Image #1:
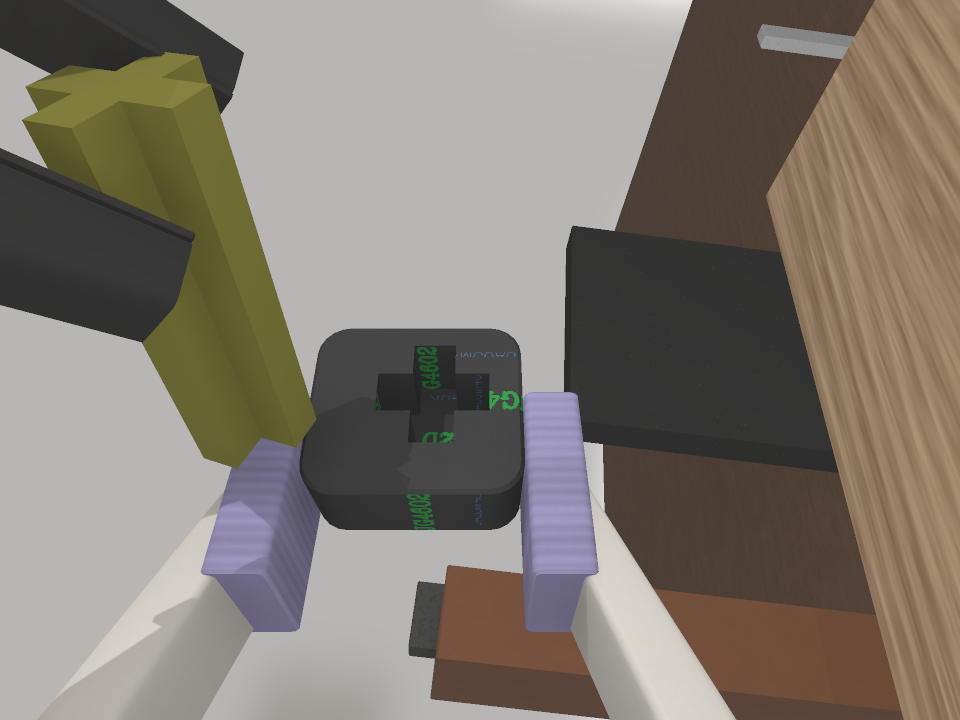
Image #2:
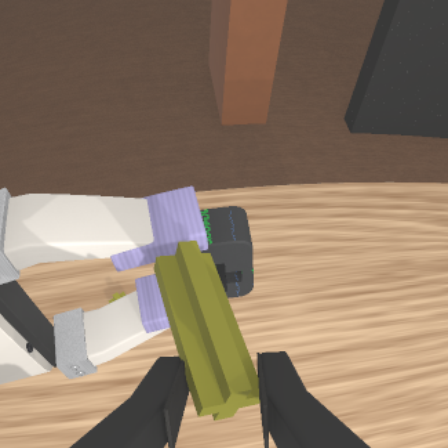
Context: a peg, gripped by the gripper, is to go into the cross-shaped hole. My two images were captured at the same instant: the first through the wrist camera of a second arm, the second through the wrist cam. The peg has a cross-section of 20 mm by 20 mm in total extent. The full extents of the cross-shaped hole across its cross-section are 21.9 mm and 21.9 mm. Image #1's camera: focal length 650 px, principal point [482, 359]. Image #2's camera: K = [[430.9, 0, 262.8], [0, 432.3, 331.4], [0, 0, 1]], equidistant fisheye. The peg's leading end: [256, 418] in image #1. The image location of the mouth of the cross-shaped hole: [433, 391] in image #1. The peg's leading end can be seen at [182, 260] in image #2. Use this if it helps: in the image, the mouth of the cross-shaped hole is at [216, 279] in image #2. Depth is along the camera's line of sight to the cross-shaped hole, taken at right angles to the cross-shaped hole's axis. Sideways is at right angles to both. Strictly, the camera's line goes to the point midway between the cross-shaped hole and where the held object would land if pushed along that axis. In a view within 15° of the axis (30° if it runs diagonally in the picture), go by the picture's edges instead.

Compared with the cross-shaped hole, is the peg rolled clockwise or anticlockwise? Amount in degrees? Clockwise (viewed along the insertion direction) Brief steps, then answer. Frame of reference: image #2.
Across its tip, its midline runs from [154, 262] to [208, 258]
Matched to the cross-shaped hole, that would run from [155, 268] to [208, 252]
So it's rolled about 20° clockwise
So: 20 degrees clockwise
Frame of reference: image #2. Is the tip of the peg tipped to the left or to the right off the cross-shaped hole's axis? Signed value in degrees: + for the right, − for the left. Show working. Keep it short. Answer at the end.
Tip at [182, 260]
50 mm back along its center line: [225, 386]
If it were straight, that would be at [194, 394]
The difference has a component of 31.9 px to the right
At about 3.31 px/mm, that's 31.9 / 3.31 = 9.6 mm
Its back end leans asin(9.6 / 50) = 11° that way, so its tip points to the left
So: -11
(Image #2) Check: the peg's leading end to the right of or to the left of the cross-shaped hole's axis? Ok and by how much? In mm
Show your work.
Tip at [182, 260], cross-shaped hole at [216, 279]
Gap along the axis ≈ 9.5 mm
Pushed straight in, it lands at [180, 240]
Its miss has a component of 31.7 px to the left
Scale that way ≈ 2.52 px/mm
Offset = 31.7 / 2.52 = 12.6 mm
So: 12.6 mm left
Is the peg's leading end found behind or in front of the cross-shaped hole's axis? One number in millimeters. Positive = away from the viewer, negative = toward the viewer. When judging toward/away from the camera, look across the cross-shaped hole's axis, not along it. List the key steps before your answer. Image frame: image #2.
Image #2: tip at [182, 260], cross-shaped hole at [216, 279]
Image #1: tip at [256, 418], cross-shaped hole at [433, 391]
Let g be the gap along the axis, d the offset away from image #2's camera, and s the offset to the right in image #2
s ≈ -12.6 mm
In image #2 it looks -8.3 mm out along the axis: 0.83 g + 0.56 d + 0.02 s = -8.3
In image #1 it looks -30.6 mm across the axis (right is positive): 0.98 d + 0.19 s = -30.6
Solving: g = 9.7 mm, d = -28.8 mm
So: -28.8
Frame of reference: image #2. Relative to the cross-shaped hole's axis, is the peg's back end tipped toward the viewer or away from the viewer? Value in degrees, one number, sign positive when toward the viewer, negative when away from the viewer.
2
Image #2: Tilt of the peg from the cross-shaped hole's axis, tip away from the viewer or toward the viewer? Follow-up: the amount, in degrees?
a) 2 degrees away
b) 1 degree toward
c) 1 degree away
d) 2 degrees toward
a
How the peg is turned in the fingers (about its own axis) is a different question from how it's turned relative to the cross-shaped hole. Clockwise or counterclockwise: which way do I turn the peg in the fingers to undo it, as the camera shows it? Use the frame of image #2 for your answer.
counterclockwise
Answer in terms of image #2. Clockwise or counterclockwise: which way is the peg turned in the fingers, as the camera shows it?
clockwise
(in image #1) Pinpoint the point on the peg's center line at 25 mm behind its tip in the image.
[209, 306]
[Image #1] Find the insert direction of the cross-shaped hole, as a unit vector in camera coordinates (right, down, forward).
[0.00, 0.56, 0.83]
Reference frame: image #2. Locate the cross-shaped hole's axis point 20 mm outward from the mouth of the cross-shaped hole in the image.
[221, 320]
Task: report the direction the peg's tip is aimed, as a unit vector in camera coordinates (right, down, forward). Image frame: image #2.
[-0.35, -0.83, 0.44]
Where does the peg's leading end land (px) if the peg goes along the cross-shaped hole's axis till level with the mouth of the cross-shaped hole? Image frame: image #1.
[270, 443]
